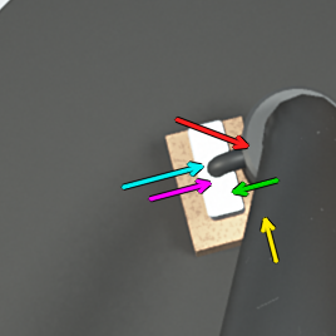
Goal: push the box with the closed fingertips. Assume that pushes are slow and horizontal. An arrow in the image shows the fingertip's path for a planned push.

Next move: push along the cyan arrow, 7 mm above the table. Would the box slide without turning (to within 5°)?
No.
